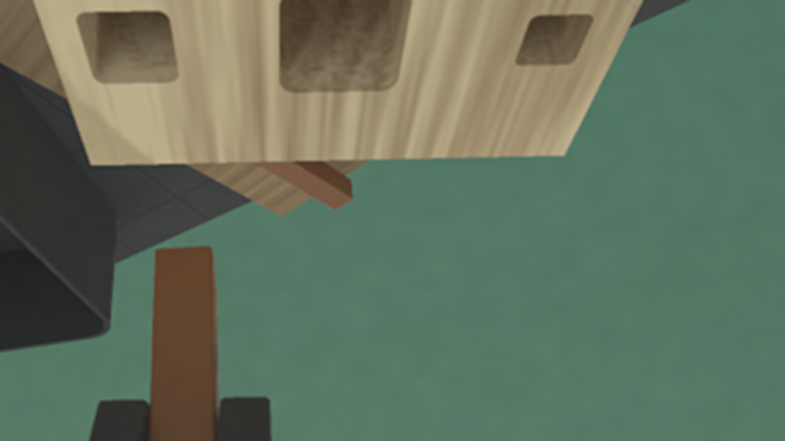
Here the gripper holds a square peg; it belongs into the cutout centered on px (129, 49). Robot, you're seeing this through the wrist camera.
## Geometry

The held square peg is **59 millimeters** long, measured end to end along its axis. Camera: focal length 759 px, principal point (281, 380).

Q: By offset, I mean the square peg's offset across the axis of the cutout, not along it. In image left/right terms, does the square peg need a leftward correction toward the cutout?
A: Yes

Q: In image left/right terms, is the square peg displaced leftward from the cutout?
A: No

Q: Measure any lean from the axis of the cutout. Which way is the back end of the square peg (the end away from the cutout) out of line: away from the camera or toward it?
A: Toward it

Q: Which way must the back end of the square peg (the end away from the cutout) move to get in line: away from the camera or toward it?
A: Away from the camera

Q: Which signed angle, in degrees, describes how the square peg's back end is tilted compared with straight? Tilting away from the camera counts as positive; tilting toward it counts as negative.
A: -10°

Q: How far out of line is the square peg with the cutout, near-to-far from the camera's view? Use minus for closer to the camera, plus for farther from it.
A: +51.6 mm

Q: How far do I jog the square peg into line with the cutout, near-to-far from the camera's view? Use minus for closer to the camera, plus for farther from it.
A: -51.6 mm
